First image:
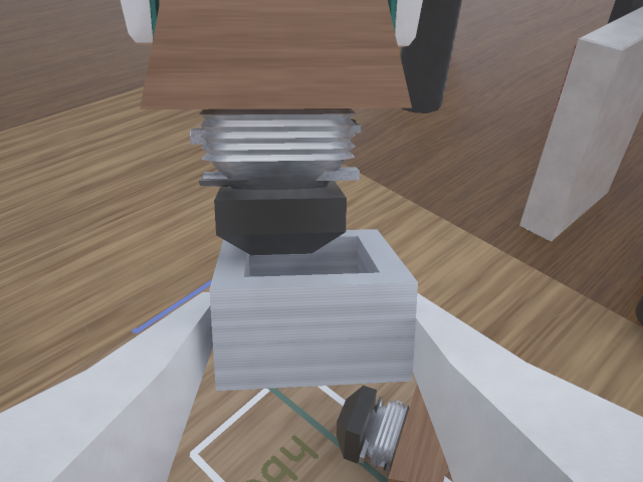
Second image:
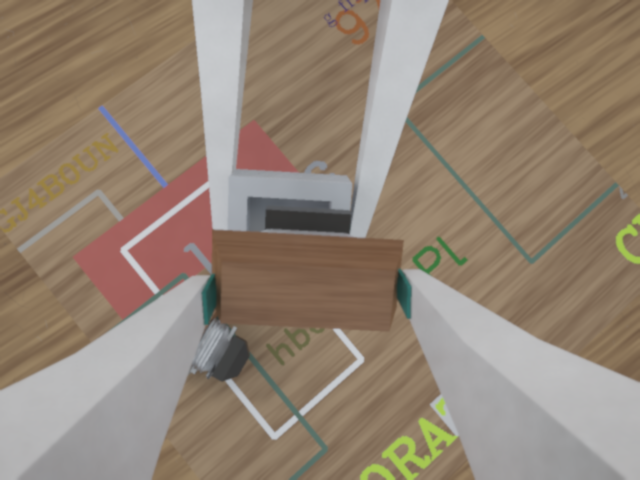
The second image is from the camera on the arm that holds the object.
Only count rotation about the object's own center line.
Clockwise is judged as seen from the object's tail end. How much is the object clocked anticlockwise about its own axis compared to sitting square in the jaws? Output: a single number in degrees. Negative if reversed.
-4.9
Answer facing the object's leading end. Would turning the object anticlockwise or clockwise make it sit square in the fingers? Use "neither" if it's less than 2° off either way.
clockwise
